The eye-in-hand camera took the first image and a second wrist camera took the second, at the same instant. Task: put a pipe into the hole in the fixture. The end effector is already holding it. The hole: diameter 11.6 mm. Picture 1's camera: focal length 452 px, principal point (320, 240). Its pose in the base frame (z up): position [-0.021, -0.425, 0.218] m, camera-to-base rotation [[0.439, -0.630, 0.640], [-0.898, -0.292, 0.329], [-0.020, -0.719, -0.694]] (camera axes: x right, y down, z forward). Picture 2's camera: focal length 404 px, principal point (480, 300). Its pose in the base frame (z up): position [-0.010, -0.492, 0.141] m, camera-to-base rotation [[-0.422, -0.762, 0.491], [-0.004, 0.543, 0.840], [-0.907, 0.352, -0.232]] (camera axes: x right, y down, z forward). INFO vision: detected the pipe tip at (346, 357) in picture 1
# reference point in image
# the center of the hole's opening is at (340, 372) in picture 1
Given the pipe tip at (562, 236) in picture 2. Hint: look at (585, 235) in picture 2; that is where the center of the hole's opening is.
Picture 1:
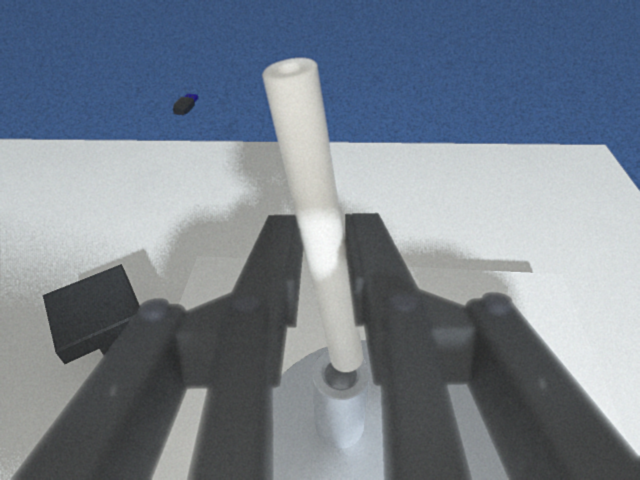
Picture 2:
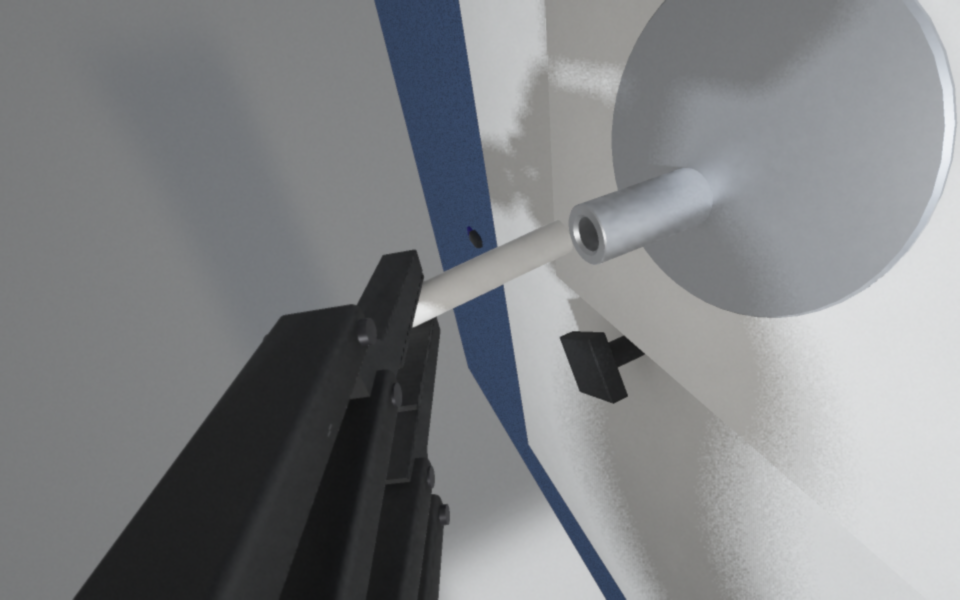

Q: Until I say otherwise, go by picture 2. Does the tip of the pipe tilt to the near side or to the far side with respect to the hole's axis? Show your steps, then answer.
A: If it were straight, the pipe would be seen about 63° from end-on
It's seen about 70° from end-on
Its back end leans 70 - 63 = 7° to the far side, so its tip points to the near side
Answer: near side

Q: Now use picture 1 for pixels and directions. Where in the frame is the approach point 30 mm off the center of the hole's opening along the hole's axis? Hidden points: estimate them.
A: (341, 322)

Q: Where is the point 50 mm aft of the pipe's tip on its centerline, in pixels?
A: (325, 251)

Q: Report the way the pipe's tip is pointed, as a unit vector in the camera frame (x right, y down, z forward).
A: [0.16, 0.76, 0.64]

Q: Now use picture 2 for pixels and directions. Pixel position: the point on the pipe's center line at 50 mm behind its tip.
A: (420, 303)

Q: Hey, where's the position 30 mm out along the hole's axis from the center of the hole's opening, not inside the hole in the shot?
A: (503, 266)

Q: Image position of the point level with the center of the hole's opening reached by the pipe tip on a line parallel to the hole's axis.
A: (583, 228)

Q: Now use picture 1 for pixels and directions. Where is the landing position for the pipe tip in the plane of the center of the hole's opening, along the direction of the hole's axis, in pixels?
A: (346, 369)
